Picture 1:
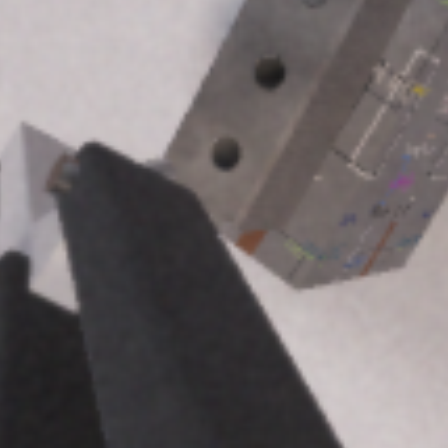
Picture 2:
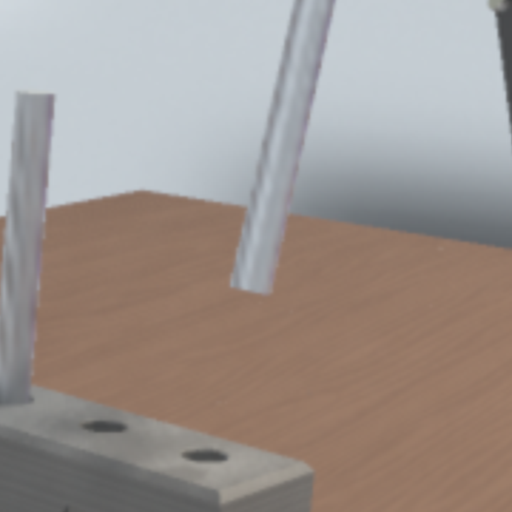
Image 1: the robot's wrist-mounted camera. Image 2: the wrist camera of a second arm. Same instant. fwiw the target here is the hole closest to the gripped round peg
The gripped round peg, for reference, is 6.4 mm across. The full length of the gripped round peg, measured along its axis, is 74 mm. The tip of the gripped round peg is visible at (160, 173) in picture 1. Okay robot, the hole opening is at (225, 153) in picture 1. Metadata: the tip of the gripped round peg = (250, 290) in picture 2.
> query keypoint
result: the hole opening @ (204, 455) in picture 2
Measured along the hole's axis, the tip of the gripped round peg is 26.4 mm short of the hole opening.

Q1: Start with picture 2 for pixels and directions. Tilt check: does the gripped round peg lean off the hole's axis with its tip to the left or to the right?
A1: left

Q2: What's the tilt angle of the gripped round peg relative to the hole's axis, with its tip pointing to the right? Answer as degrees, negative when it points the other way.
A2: -7.4

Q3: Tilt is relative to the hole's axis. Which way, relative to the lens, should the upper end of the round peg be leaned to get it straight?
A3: Toward the lens

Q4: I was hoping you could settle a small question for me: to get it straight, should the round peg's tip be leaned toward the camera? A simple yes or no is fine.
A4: No
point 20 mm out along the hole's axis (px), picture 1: (180, 150)
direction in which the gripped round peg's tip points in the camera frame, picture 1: [0.45, -0.05, 0.89]
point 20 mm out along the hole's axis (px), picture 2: (215, 327)
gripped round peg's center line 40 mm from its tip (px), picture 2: (306, 35)
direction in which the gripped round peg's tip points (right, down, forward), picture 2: [-0.22, 0.97, -0.09]
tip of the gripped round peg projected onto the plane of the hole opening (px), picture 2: (234, 459)
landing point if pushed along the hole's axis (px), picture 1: (221, 175)
